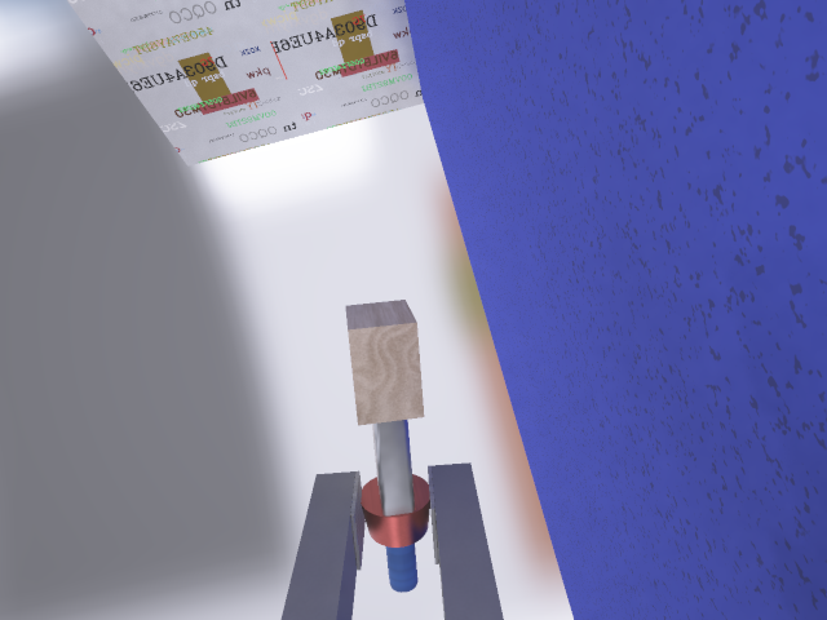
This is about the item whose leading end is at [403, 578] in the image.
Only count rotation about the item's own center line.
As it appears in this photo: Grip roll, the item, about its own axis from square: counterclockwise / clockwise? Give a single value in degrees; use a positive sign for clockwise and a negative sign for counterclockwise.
-7
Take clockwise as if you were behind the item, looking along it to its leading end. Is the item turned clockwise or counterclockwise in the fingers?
Counterclockwise
